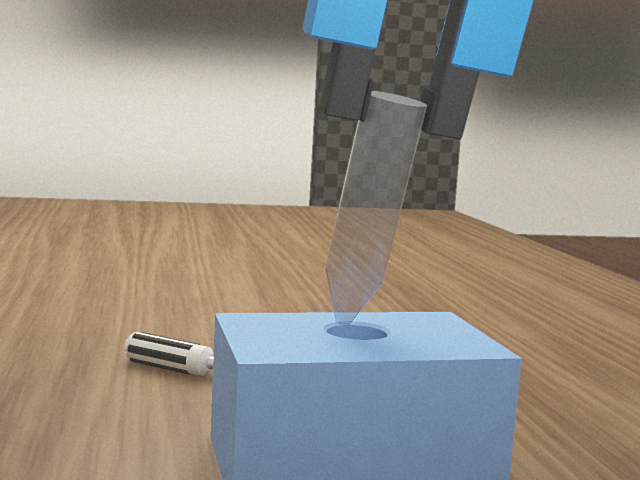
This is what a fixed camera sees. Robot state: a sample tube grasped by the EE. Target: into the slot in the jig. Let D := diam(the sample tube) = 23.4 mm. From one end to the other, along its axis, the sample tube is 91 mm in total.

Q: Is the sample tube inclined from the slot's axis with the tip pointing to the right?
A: No
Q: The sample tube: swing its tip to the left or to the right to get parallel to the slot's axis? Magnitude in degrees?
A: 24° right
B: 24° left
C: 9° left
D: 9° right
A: D
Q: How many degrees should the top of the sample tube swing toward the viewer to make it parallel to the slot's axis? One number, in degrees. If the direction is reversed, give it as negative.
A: -8
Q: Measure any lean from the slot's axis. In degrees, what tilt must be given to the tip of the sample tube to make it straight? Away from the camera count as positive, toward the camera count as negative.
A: -8°
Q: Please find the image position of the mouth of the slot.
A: [357, 330]
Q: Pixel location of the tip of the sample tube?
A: [342, 322]
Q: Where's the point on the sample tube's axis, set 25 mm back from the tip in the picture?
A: [356, 264]
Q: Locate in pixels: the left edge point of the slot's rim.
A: [326, 328]
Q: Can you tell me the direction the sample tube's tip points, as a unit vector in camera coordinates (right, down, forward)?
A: [-0.21, 0.93, 0.30]
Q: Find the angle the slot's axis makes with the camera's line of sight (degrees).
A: 75
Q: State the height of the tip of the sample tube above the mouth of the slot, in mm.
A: 2.9
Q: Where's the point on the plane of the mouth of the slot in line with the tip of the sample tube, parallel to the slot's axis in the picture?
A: [342, 329]
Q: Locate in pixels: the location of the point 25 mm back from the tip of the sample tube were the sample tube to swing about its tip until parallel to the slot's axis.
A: [346, 260]
